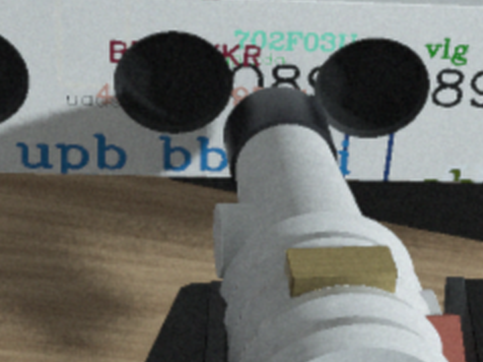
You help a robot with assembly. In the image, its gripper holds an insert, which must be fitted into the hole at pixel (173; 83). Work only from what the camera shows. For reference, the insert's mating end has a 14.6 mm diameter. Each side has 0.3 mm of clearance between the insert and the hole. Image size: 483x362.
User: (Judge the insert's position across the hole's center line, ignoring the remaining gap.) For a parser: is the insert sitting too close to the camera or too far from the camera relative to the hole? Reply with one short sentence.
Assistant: It is too far from the camera.

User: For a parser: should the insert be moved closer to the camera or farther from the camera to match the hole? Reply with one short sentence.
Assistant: It should be moved closer to the camera.

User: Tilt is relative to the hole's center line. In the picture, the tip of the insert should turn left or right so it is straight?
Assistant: right

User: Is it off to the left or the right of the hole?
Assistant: right

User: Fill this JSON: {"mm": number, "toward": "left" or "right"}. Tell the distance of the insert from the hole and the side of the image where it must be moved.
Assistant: {"mm": 13.9, "toward": "left"}
